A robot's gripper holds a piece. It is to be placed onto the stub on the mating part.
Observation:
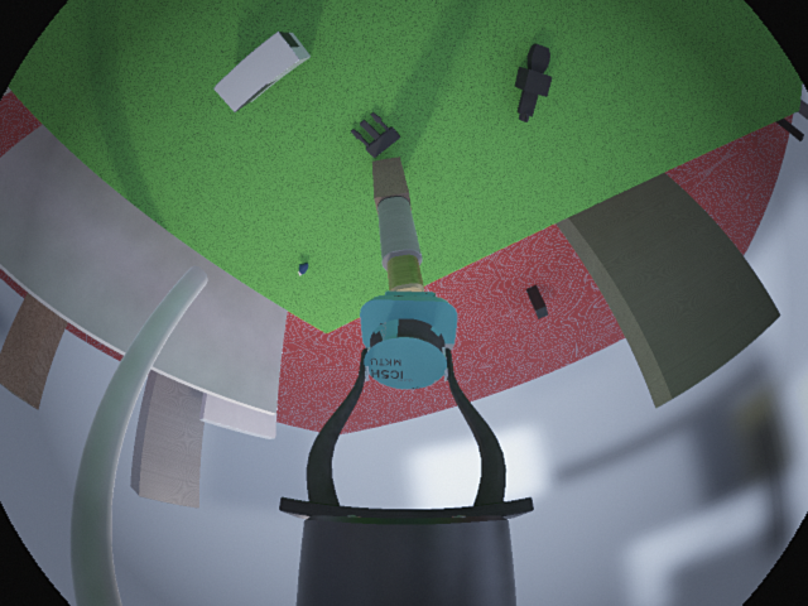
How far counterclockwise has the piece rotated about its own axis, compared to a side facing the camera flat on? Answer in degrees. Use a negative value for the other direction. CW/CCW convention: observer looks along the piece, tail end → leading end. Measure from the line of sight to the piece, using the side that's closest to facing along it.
4

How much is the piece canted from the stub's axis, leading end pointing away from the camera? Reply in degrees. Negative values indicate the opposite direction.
26

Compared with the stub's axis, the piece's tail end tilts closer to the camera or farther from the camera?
Closer

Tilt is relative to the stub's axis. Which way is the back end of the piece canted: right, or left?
It's canted left.

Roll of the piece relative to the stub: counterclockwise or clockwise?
Clockwise

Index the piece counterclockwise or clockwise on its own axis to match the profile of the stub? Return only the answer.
Counterclockwise

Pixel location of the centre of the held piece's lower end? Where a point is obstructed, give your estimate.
(410, 308)

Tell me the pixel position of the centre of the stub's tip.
(407, 294)

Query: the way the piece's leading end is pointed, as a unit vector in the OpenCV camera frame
[0.05, -0.47, 0.88]

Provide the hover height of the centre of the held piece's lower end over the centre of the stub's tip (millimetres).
13.9

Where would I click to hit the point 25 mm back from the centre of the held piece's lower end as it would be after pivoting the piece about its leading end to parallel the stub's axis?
(415, 340)

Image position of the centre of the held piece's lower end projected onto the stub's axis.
(409, 310)

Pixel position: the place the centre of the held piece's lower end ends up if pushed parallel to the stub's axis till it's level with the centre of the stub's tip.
(407, 292)

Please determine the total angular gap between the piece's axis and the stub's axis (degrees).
26
